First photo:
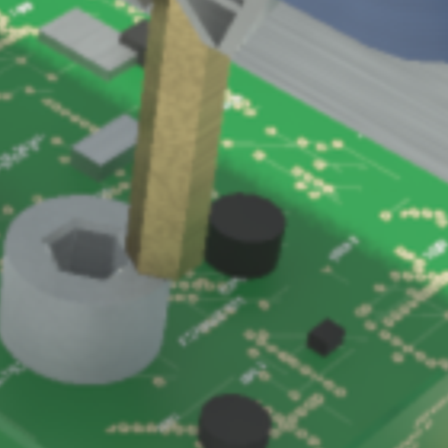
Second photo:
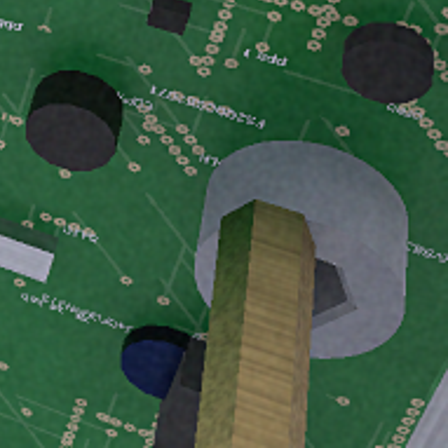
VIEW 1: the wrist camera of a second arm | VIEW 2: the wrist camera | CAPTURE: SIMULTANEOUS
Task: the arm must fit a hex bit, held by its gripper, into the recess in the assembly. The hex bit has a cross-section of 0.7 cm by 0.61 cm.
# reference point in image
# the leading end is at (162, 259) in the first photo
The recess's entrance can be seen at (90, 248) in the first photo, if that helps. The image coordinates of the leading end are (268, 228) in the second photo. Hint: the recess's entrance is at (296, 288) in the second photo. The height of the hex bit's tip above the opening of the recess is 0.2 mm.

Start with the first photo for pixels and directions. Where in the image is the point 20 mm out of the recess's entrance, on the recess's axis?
(112, 68)

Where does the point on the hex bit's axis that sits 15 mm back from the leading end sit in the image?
(179, 126)

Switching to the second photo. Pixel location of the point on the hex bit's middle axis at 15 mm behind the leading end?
(256, 368)

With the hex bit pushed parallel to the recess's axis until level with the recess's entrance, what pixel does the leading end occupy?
(268, 226)

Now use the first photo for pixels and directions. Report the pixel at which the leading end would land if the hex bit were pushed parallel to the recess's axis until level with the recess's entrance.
(162, 261)

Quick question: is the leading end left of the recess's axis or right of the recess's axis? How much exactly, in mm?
6.5 mm right

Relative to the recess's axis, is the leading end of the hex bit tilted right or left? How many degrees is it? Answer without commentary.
1 degree right

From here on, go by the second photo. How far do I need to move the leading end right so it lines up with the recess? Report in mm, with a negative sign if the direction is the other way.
2.5

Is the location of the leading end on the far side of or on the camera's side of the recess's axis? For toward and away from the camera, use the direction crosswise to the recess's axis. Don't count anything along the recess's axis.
camera's side

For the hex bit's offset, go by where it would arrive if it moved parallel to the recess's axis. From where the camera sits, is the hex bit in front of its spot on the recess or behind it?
in front
